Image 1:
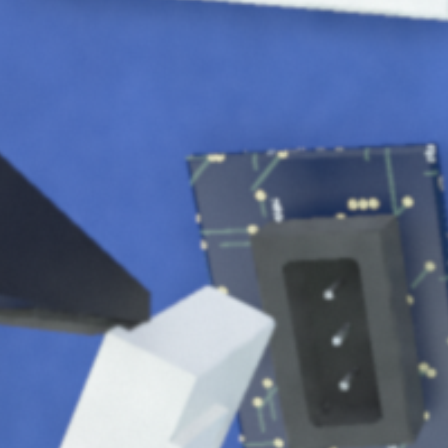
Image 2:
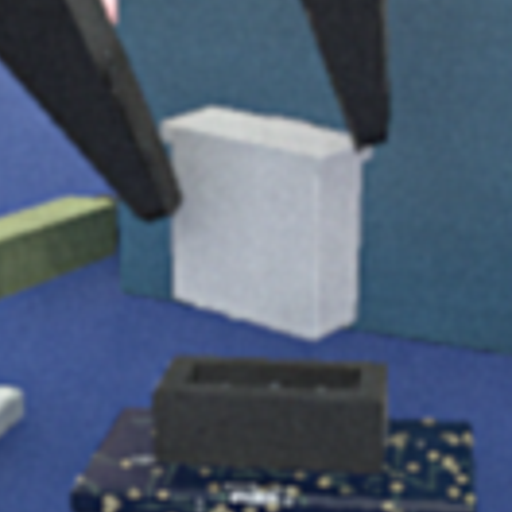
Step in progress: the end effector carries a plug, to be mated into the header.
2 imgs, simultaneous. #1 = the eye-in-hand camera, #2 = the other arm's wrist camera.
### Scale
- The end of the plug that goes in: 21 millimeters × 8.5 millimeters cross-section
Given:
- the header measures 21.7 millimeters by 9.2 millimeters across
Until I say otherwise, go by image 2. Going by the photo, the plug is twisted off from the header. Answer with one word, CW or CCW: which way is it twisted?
CW
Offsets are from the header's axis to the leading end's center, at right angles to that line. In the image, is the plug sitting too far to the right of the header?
No
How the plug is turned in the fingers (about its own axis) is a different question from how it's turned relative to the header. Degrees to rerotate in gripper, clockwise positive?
-31°
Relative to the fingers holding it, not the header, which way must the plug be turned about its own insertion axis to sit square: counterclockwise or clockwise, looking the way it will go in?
Counterclockwise
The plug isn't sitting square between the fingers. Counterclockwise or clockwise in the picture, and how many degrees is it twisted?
Clockwise, 31°
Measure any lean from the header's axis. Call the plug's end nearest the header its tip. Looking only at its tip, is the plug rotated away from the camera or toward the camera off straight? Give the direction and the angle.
Away from the camera, 6°
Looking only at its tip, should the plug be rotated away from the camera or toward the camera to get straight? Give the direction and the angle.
Toward the camera, 6°
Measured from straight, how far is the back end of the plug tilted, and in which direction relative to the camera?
6°, toward the camera
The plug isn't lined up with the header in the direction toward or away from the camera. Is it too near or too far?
Too near
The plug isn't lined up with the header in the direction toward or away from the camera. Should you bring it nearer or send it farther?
Farther
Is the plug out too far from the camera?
No
